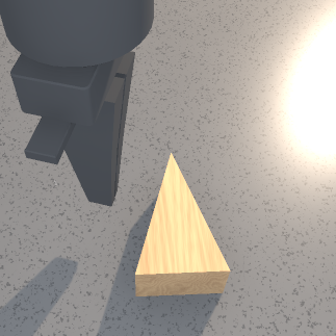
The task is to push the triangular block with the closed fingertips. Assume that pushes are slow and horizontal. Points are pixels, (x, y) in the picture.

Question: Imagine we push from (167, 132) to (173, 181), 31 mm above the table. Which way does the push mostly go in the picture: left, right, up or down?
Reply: down

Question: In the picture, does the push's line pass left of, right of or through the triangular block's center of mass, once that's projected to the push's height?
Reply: Through it

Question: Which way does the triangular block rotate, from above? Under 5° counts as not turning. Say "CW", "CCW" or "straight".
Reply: straight
